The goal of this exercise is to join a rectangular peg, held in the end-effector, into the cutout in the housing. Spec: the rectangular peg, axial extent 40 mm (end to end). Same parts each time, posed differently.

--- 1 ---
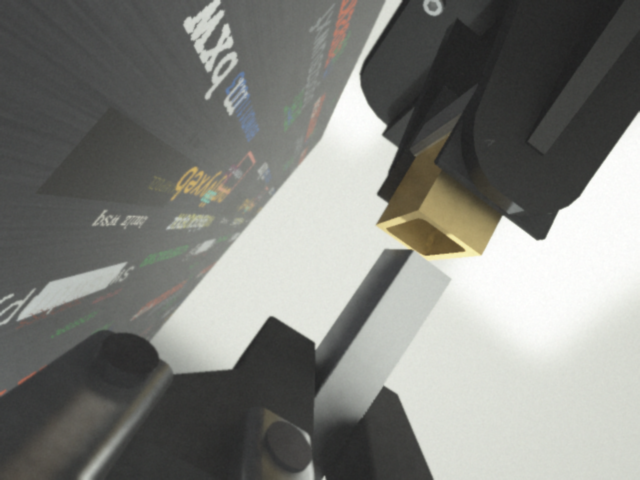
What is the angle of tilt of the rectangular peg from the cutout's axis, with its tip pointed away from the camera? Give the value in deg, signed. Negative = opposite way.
-5
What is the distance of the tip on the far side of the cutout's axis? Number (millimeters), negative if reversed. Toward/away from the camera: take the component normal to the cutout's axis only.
-2.1

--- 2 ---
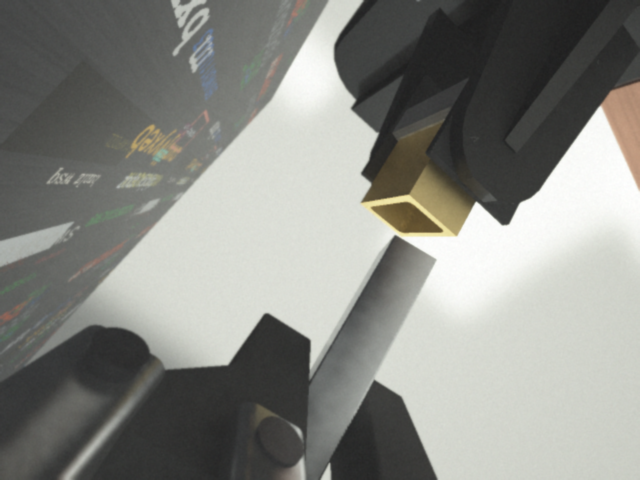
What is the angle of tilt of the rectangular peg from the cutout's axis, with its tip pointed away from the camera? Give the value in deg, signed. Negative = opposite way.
4
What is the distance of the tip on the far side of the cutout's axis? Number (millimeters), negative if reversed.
-4.4

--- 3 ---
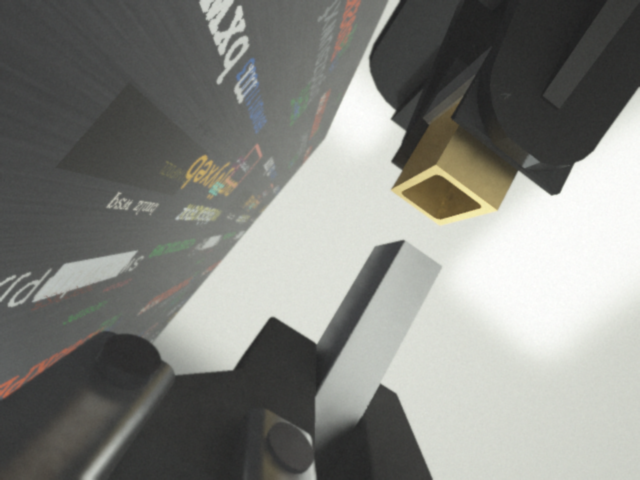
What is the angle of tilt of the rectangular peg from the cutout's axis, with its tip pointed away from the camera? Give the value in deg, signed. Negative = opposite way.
0
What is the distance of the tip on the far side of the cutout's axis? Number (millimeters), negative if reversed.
0.0

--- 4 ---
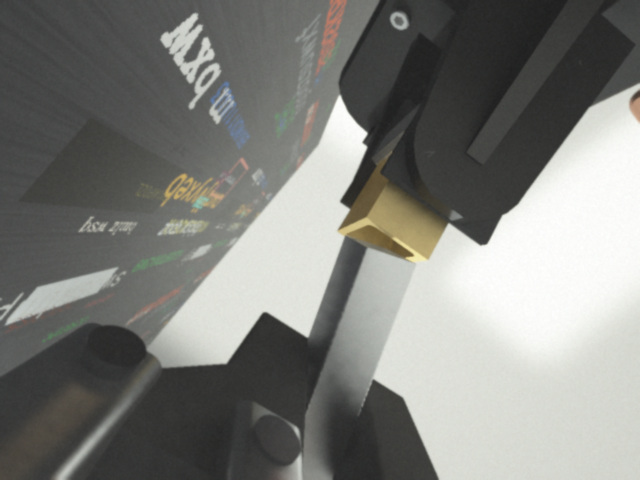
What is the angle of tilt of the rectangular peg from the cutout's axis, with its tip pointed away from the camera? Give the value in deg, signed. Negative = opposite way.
-19
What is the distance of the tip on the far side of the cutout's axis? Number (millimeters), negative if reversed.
-10.4
